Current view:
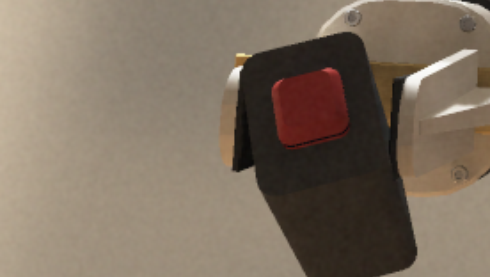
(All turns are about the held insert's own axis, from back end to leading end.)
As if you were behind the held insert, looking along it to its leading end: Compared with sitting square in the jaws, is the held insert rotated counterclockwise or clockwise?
Clockwise
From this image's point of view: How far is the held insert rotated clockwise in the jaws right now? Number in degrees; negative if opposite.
-19
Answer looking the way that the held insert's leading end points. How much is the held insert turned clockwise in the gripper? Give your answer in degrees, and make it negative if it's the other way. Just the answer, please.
19
